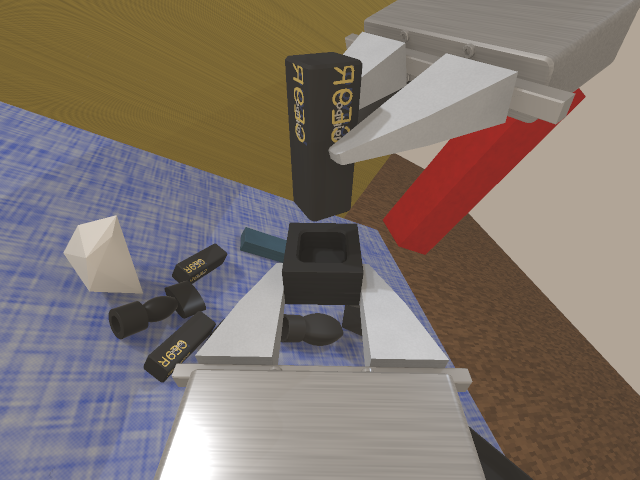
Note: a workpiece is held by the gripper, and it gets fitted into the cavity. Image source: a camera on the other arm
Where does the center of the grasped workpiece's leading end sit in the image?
[321, 205]

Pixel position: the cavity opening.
[323, 244]

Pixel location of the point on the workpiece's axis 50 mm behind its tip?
[322, 91]

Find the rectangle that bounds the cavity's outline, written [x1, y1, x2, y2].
[297, 230, 347, 261]

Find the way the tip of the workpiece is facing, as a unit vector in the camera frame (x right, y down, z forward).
[0.00, 0.77, 0.64]

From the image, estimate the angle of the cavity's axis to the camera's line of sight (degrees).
49 deg

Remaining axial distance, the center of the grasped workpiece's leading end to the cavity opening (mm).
22 mm

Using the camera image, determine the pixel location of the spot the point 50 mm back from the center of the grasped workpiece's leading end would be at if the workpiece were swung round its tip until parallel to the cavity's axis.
[322, 91]

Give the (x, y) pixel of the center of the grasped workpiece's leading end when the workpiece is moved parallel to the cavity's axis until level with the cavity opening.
[321, 241]

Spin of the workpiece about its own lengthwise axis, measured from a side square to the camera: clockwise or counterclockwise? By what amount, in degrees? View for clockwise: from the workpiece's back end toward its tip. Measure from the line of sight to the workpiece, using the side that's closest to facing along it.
counterclockwise, 29 deg

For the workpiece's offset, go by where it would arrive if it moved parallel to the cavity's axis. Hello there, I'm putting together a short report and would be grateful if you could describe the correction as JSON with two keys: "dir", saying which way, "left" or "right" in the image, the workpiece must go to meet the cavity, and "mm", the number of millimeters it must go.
{"dir": "right", "mm": 1}

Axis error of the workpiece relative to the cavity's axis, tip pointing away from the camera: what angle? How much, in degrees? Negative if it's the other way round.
0

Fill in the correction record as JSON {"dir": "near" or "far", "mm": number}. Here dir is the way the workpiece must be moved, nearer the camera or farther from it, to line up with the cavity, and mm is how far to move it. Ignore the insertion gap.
{"dir": "near", "mm": 3}

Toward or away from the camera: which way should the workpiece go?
Toward the camera

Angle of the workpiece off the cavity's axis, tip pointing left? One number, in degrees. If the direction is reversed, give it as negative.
0

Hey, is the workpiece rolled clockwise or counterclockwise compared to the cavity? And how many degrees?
counterclockwise, 29 deg

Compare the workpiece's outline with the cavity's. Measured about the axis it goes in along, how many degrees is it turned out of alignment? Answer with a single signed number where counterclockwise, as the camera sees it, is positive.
+29 degrees

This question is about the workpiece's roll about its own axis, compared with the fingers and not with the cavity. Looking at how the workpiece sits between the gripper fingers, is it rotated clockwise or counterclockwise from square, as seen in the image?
Clockwise

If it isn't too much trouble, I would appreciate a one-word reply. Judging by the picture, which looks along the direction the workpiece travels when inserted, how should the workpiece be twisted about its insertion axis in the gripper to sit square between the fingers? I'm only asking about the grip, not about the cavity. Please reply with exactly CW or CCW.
CCW

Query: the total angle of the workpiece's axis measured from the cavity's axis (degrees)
0 deg
